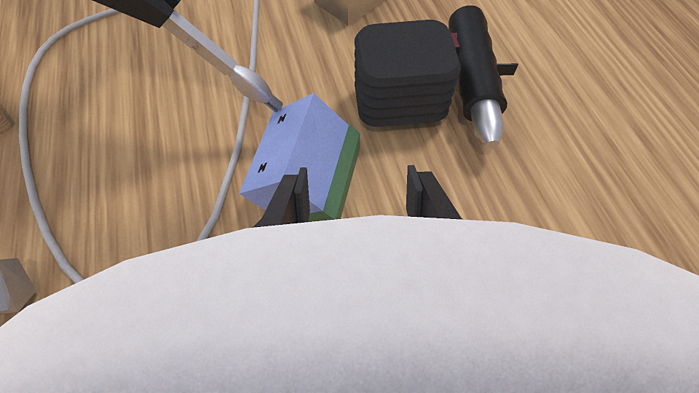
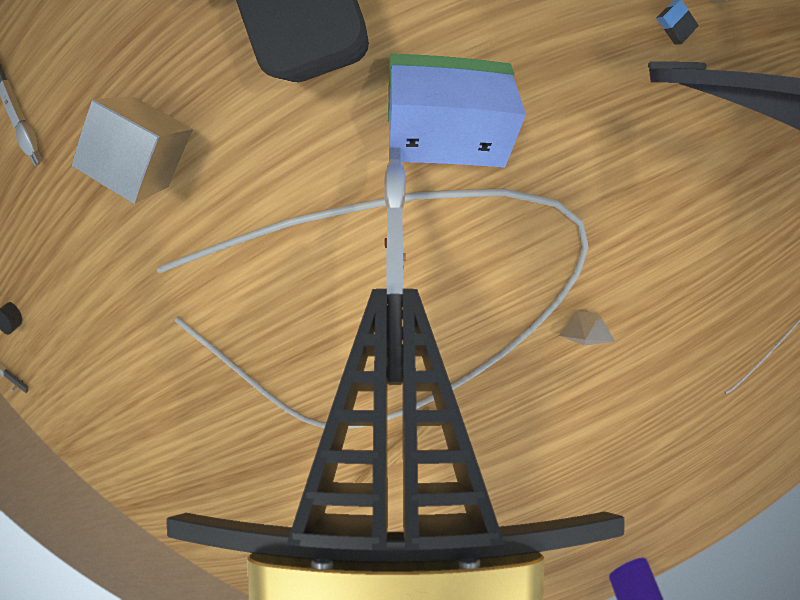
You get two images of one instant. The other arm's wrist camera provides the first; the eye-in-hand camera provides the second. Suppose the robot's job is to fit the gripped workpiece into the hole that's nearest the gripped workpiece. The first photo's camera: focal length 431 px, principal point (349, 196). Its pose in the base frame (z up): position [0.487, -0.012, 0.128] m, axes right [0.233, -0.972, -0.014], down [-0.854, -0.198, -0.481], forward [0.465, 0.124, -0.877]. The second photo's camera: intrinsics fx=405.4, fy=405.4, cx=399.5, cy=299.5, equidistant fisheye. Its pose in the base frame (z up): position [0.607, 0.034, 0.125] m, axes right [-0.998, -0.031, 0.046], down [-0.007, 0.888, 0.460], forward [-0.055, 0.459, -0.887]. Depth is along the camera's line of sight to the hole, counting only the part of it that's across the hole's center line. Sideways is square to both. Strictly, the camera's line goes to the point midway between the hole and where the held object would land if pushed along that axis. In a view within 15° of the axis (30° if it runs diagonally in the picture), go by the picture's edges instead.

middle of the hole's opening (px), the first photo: (281, 118)
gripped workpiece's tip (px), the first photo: (279, 108)
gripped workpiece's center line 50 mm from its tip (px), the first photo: (179, 27)
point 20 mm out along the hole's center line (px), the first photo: (245, 89)
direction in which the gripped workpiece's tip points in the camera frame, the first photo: [0.66, 0.50, 0.56]
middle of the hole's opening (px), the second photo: (412, 142)
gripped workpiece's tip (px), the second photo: (394, 150)
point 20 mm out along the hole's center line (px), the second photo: (414, 186)
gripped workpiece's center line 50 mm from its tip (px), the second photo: (394, 281)
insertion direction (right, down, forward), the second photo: [-0.01, -0.92, 0.38]
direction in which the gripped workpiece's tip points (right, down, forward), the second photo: [0.00, -0.94, 0.35]
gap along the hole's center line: 1.3 mm
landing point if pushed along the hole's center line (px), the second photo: (394, 147)
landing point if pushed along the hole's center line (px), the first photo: (282, 110)
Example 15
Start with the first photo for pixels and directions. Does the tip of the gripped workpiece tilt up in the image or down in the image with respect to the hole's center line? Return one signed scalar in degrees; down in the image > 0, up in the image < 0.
-1
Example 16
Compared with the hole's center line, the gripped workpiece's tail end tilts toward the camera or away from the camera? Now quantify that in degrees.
away, 2 deg
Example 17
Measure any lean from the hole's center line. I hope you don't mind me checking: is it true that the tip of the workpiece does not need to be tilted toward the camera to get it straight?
Yes
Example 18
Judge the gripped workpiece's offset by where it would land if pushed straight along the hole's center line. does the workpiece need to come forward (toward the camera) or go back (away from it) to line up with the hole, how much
forward, 5.9 mm
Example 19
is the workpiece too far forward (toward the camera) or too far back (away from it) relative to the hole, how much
too far back, 5.9 mm
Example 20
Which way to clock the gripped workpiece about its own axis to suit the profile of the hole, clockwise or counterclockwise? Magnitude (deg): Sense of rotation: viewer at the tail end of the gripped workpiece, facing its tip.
clockwise, 2 deg
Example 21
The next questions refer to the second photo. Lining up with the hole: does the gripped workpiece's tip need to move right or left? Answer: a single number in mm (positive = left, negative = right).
-6.2
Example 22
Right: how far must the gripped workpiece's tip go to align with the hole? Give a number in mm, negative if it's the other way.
6.2
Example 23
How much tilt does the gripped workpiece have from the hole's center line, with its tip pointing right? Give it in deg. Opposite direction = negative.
1
